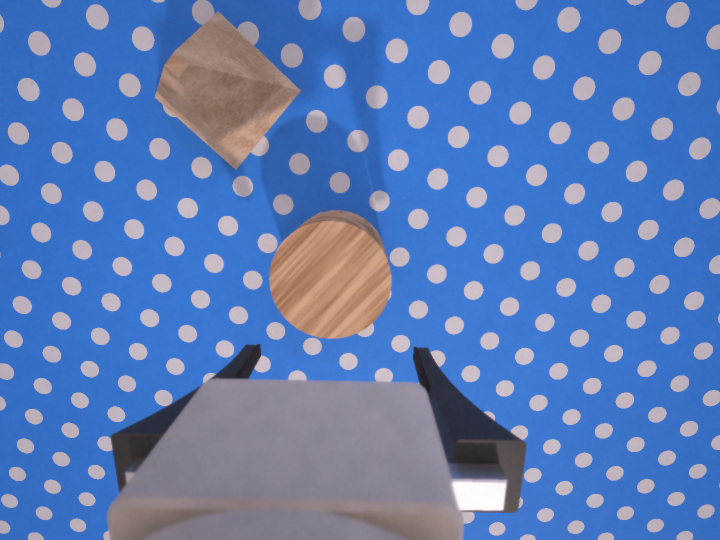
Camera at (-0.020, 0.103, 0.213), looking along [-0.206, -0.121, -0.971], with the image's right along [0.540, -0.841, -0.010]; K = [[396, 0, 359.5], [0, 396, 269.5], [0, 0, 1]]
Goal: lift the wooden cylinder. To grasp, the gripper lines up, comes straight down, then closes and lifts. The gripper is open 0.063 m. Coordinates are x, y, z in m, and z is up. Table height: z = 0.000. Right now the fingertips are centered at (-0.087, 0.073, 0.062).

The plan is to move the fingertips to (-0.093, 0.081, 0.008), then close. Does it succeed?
No.

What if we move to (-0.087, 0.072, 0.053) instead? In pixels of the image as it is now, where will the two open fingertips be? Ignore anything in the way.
(269, 343) and (414, 346)

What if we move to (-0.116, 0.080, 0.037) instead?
(233, 367) and (362, 369)

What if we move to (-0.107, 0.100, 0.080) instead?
(159, 376) and (329, 379)

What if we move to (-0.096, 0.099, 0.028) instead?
(223, 307) and (351, 309)

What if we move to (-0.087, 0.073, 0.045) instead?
(272, 334) and (410, 337)

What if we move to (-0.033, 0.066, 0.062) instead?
(344, 252) and (507, 254)

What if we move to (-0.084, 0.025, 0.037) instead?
(363, 373) and (493, 375)

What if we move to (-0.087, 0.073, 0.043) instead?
(271, 332) and (408, 334)
